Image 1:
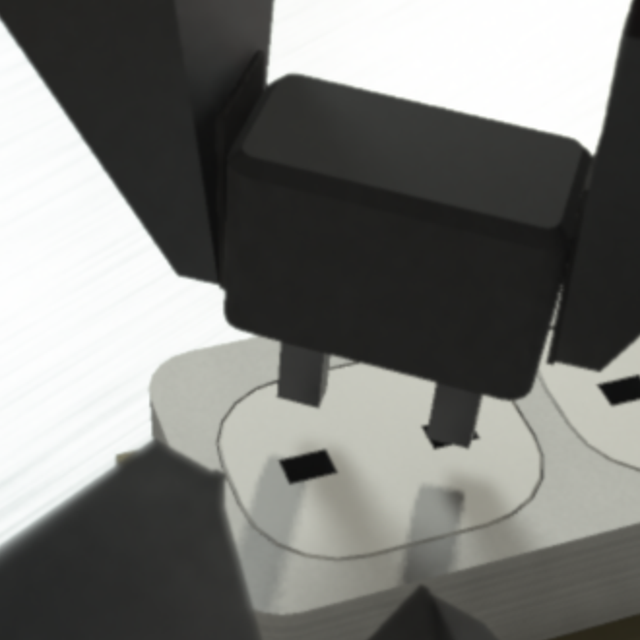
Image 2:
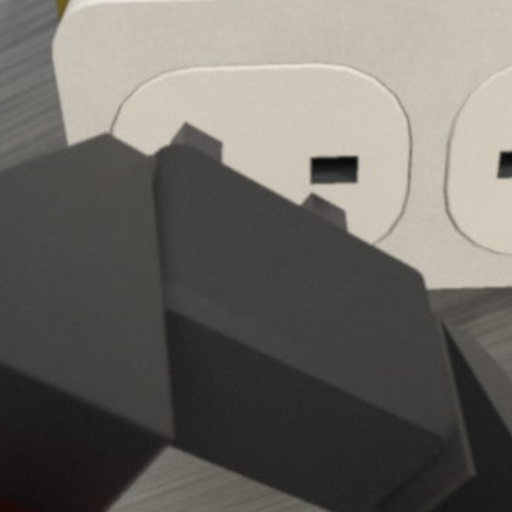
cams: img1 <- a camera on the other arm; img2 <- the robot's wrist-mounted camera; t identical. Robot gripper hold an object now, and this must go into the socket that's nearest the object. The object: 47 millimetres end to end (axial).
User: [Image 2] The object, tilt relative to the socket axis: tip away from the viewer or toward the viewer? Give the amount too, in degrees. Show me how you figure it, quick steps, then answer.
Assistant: Tip at [260, 174]
30 mm back along its center line: [264, 316]
If it were straight, that would be at [259, 308]
The difference has a component of 8.3 px away from the viewer
At about 6.24 px/mm, that's 8.3 / 6.24 = 1.3 mm
Its tail end leans asin(1.3 / 30) = 2° that way, so its tip points toward the viewer
Final answer: toward, 2°
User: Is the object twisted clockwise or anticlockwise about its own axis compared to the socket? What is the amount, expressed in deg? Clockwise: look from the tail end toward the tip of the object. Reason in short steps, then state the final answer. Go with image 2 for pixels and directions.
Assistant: Across its tip, its midline runs from [177, 129] to [337, 217]
Matched to the socket, that would run from [164, 178] to [356, 171]
So it's rolled about 37° clockwise
Final answer: clockwise, 37°
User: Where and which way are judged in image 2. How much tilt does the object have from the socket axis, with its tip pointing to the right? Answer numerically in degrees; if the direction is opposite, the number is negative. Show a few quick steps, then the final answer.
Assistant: Tip at [260, 174]
30 mm back along its center line: [264, 316]
If it were straight, that would be at [259, 308]
The difference has a component of 4.3 px to the right
At about 8.22 px/mm, that's 4.3 / 8.22 = 0.5 mm
Its tail end leans asin(0.5 / 30) = 1° that way, so its tip points to the left
Final answer: -1
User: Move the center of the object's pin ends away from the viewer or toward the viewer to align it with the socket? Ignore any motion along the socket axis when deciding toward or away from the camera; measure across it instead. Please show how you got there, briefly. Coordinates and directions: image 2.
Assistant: Image 2: tip at [260, 174], socket at [261, 172]
Image 1: tip at [375, 415], socket at [380, 449]
Let g be the gap along the axis, d the offset away from image 2's camera, and s the offset to the right in image 2
s ≈ -0.2 mm
In image 2 it looks 0.4 mm out along the axis: 0.54 g + 0.84 d = 0.4
In image 1 it looks 4.7 mm out along the axis: 0.69 g - 0.67 d + 0.29 s = 4.7
Solving: g = 4.5 mm, d = -2.4 mm
Final answer: away
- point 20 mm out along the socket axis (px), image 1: [390, 346]
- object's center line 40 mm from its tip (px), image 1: [407, 193]
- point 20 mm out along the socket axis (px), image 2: [261, 251]
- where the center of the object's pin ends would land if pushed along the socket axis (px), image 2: [260, 158]
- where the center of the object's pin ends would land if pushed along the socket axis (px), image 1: [373, 437]
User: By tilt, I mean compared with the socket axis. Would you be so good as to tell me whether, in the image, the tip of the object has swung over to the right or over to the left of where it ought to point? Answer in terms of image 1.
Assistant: It has swung 2° over to the left.
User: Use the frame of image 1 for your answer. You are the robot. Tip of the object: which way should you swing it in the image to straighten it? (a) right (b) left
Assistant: a
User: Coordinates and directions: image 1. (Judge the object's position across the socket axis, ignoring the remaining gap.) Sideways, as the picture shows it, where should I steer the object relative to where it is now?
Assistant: Further right
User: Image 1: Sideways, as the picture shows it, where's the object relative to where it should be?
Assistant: Too far left
